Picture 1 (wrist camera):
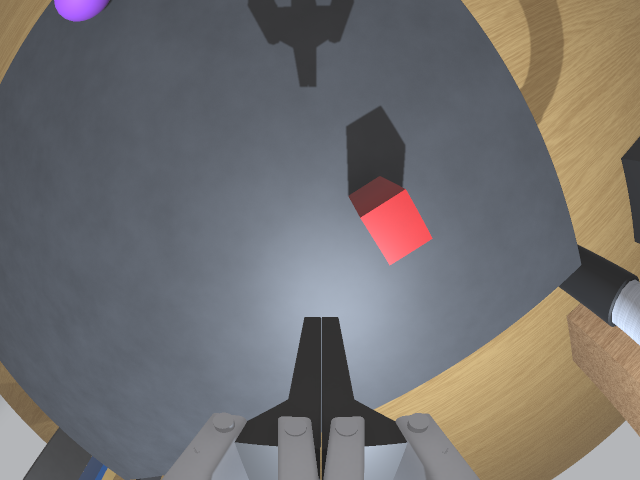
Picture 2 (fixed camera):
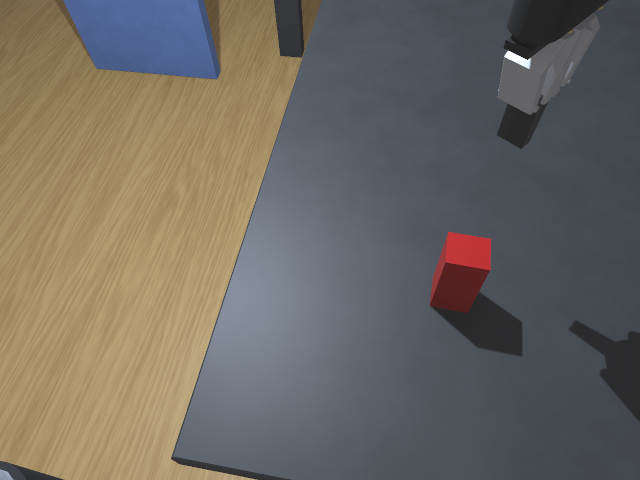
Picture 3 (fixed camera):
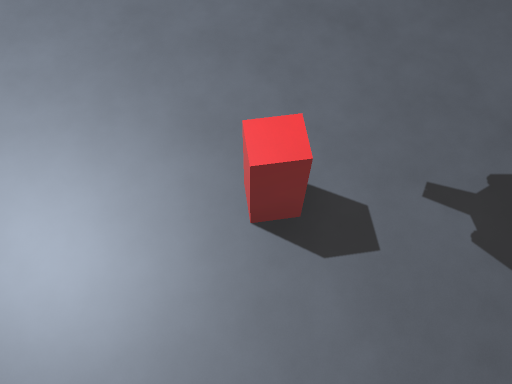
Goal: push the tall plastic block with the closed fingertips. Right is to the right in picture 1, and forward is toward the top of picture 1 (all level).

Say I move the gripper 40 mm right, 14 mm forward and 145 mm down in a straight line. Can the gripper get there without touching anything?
No
